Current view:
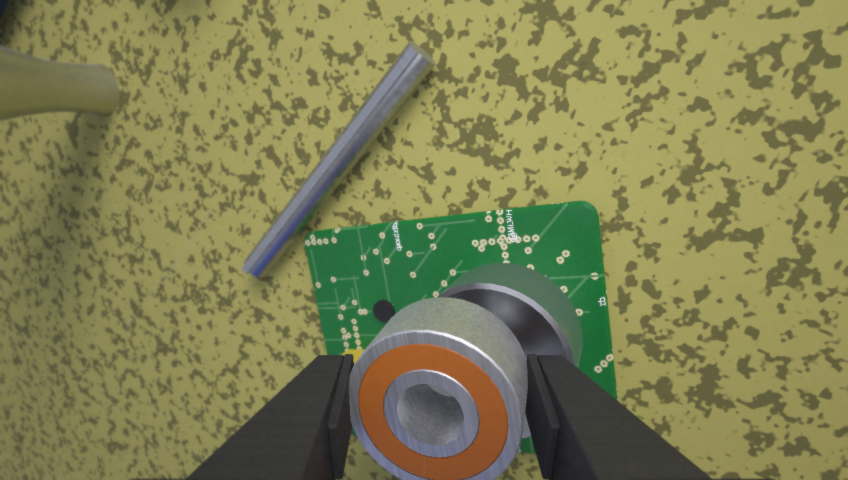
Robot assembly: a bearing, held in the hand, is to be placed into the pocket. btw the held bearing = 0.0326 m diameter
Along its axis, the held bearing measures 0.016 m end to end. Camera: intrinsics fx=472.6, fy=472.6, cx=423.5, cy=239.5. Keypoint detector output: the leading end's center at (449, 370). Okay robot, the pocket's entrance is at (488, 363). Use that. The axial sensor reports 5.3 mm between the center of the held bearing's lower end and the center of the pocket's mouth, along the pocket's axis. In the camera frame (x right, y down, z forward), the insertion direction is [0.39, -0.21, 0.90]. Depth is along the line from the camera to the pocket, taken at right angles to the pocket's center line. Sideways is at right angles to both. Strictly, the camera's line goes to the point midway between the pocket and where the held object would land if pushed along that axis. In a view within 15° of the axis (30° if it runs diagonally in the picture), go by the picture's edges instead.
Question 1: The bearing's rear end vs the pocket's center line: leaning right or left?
Right
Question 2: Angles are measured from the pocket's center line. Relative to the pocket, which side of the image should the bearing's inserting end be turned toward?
Right
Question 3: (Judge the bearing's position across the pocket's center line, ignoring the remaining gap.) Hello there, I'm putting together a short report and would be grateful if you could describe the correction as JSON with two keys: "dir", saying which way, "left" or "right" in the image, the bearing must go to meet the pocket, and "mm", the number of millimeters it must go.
{"dir": "right", "mm": 5.8}
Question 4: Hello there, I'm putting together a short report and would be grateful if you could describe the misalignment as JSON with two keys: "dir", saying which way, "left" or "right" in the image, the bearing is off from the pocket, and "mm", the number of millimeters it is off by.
{"dir": "left", "mm": 5.8}
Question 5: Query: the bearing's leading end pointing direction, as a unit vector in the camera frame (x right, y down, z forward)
[0.27, -0.25, 0.93]
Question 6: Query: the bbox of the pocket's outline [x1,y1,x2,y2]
[417, 289, 568, 434]
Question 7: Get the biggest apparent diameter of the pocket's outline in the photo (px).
160 px
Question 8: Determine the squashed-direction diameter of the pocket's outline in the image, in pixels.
134 px
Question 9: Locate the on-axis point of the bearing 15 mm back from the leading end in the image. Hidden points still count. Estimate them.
(431, 412)
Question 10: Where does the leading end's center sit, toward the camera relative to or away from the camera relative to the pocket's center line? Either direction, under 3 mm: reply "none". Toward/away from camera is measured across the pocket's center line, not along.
Away
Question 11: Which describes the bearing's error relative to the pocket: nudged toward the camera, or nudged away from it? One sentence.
It's nudged away from the camera.
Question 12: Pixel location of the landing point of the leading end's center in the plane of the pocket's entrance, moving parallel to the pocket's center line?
(457, 359)
